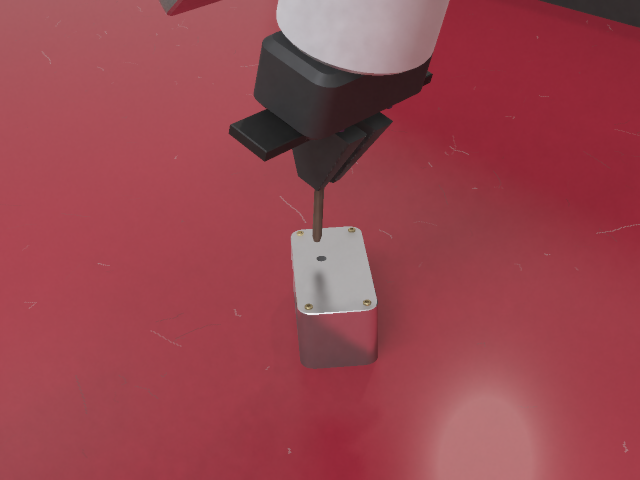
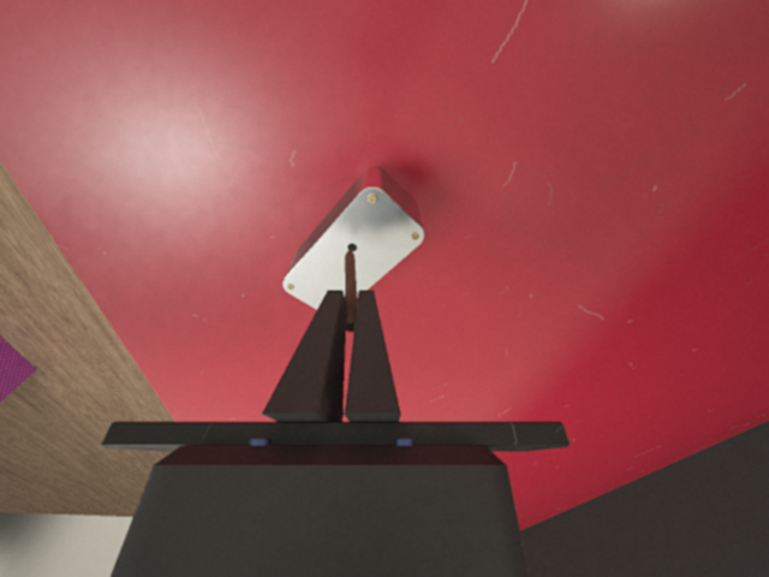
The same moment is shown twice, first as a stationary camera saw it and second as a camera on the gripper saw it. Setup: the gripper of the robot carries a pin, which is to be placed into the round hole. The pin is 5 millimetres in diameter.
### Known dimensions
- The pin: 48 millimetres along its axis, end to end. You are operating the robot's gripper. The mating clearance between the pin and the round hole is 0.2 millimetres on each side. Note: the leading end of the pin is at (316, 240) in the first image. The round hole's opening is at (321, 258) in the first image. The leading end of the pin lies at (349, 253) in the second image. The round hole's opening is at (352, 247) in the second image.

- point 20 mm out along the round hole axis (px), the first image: (320, 225)
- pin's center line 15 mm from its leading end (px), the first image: (318, 214)
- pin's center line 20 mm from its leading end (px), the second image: (350, 278)
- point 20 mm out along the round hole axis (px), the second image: (348, 270)
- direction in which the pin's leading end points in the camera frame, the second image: [-0.11, -0.63, 0.77]
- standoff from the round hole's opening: 9.8 mm
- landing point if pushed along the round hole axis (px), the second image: (351, 242)
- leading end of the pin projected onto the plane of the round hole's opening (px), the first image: (317, 256)
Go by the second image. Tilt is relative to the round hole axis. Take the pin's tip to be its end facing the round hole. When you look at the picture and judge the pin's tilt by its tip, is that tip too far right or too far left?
The tip is too far left.
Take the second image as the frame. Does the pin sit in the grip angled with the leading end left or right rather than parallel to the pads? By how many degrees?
6.4 deg left
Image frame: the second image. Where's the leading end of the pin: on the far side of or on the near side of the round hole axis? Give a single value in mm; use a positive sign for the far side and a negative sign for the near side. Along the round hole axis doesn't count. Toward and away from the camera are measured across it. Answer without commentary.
-2.7
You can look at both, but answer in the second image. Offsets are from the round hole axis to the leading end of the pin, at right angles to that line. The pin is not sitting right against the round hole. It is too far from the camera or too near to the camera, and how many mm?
Too near to the camera, by 2.7 mm.
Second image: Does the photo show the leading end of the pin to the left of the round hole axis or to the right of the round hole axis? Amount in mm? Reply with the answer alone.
0.7 mm left
